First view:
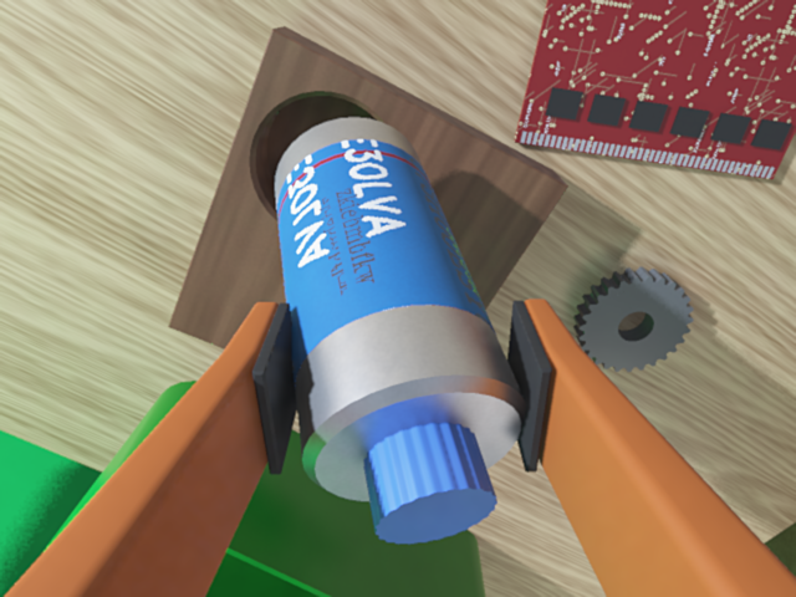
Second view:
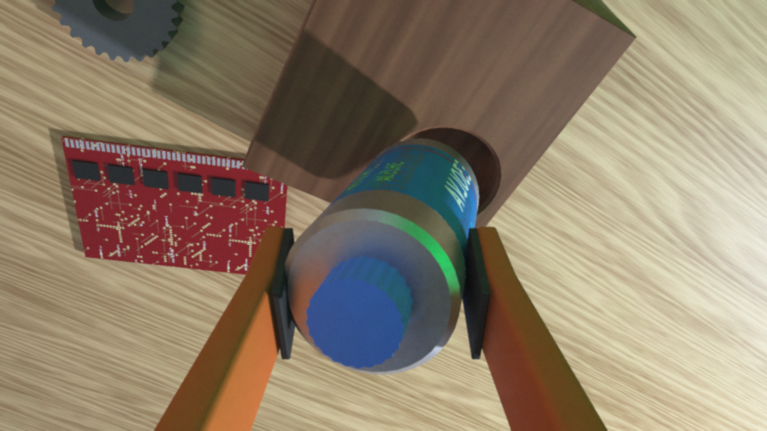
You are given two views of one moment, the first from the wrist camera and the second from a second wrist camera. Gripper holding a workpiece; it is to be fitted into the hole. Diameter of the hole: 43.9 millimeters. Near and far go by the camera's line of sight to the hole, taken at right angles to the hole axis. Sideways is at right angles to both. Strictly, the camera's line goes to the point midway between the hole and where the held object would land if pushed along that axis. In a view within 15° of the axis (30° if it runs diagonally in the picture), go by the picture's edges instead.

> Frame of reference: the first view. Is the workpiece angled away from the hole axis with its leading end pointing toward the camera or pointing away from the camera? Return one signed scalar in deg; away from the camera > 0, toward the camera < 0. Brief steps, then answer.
Leading end at [349, 182]
50 mm back along its center line: [381, 305]
If it were straight, that would be at [330, 250]
The difference has a component of 42.1 px away from the camera
At about 4.06 px/mm, that's 42.1 / 4.06 = 10.4 mm
Its back end leans asin(10.4 / 50) = 12° that way, so its leading end points toward the camera
Answer: -12
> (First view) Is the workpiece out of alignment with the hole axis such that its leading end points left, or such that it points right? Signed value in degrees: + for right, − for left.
-18
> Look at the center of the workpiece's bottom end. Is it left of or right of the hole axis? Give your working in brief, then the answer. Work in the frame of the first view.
Leading end at [349, 182], hole at [325, 171]
Gap along the axis ≈ 10.3 mm
Pushed straight in, it lands at [351, 172]
Its miss has a component of 24.9 px right
Scale that way ≈ 3.29 px/mm
Offset = 24.9 / 3.29 = 7.6 mm
Answer: right
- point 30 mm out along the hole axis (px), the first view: [312, 202]
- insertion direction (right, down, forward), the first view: [0.00, -0.48, 0.88]
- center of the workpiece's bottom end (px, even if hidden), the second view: [420, 194]
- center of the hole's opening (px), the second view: [440, 179]
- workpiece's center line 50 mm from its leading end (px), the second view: [396, 241]
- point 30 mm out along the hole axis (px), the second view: [447, 228]
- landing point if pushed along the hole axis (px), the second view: [419, 179]
